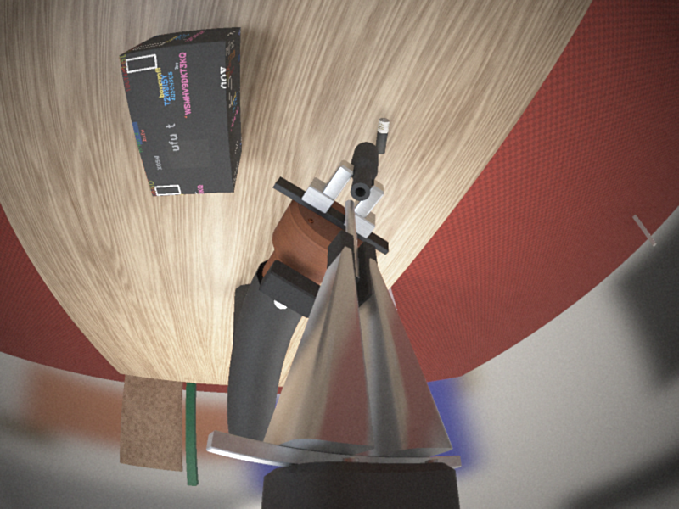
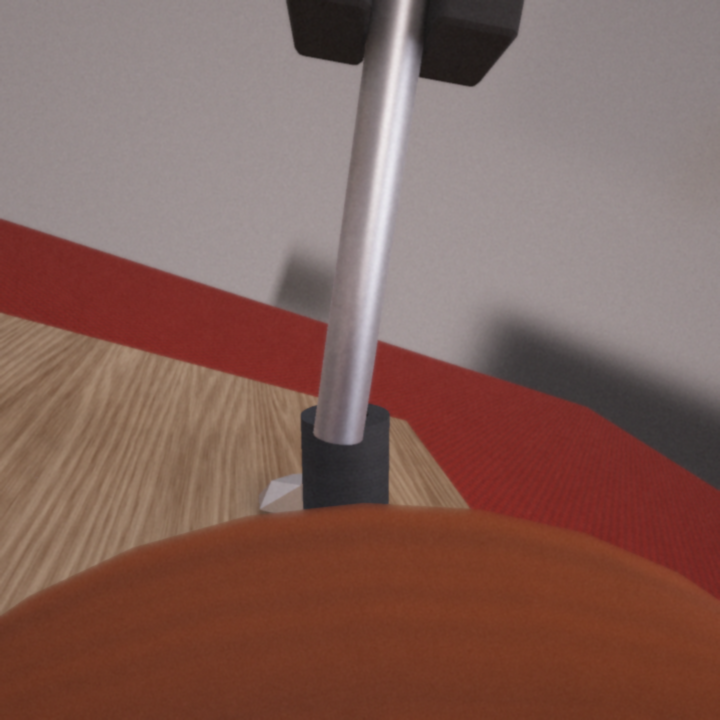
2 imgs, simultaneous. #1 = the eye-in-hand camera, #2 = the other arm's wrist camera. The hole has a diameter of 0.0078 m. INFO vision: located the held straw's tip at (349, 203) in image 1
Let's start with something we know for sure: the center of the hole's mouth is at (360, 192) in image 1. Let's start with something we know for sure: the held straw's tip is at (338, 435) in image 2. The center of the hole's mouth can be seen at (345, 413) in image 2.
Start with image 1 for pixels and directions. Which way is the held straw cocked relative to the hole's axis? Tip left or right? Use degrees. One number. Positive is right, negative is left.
-7.8
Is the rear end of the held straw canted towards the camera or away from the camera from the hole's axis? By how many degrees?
Away, 3.4 degrees
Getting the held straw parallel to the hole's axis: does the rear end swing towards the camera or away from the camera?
Towards
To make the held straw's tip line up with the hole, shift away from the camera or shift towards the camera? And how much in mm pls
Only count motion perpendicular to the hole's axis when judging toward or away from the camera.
Towards, 10.5 mm
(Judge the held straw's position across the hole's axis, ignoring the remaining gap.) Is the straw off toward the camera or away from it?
away
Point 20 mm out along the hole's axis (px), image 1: (358, 204)
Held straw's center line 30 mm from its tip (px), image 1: (350, 227)
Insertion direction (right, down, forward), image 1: [0.13, -0.60, 0.79]
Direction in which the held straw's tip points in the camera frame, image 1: [0.00, -0.66, 0.75]
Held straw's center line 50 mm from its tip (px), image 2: (394, 43)
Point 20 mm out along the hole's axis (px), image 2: (344, 291)
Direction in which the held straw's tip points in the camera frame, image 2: [-0.15, 0.97, 0.20]
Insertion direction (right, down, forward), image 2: [0.00, 0.98, 0.21]
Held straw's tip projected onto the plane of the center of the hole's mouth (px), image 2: (338, 439)
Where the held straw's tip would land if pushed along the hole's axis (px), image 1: (349, 203)
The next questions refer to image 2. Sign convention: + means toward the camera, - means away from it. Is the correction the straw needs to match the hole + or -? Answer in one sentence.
The correction is -.
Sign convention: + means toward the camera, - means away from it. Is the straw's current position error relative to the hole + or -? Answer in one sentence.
The error is +.
